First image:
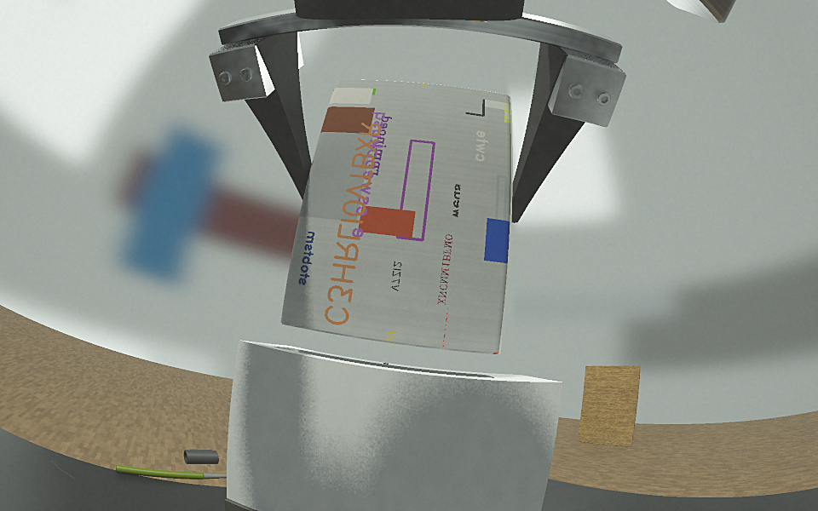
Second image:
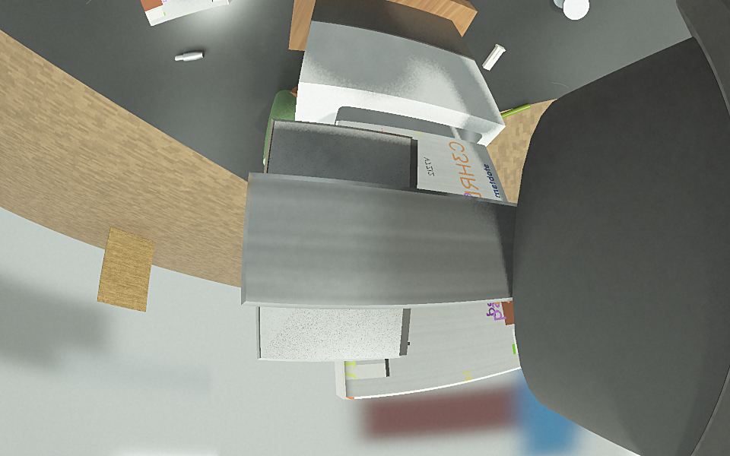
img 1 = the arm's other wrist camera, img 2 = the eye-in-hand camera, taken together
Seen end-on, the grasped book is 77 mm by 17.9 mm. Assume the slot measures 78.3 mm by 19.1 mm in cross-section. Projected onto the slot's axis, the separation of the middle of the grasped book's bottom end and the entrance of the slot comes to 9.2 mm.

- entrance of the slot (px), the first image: (381, 365)
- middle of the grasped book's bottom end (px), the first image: (388, 340)
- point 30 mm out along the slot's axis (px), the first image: (392, 284)
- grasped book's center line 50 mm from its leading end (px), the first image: (406, 206)
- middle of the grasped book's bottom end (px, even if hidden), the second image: (413, 144)
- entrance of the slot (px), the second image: (412, 131)
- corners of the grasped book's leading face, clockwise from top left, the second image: (337, 120), (486, 145), (471, 165), (332, 146)
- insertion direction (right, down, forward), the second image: [-0.04, -0.93, 0.38]
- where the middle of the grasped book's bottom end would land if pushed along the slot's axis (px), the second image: (411, 130)
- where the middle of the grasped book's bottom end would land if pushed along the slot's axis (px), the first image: (384, 365)
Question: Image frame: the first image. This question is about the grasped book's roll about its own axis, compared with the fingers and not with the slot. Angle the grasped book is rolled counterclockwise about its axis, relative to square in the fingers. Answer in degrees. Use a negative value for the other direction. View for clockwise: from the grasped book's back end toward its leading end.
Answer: +1.8
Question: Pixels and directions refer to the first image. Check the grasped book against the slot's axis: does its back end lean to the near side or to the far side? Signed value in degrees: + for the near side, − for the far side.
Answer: +6.8
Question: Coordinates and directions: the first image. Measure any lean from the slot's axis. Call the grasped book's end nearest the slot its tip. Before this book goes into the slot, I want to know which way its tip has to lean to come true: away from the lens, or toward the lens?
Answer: Toward the lens
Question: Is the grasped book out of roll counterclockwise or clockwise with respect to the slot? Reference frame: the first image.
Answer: counterclockwise
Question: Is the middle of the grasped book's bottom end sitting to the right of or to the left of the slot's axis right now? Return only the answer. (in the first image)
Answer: right
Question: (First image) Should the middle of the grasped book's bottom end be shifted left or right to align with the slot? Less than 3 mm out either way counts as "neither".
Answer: neither
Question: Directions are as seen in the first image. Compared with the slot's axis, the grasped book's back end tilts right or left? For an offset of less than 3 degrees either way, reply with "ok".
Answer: ok
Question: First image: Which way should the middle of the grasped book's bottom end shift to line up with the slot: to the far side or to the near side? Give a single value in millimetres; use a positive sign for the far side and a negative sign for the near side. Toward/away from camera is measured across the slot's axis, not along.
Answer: +0.8
